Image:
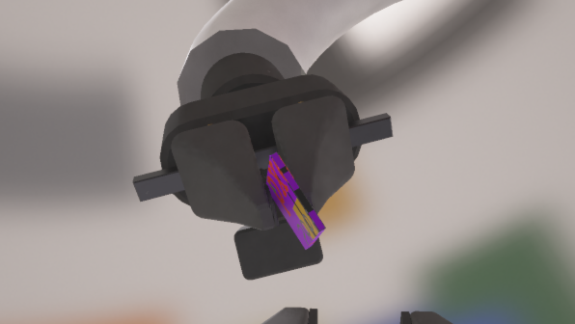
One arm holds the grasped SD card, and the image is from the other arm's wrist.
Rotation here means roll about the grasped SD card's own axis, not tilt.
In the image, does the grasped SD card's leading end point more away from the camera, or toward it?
Toward
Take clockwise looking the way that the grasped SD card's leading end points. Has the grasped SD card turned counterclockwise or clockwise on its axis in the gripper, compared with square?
Clockwise
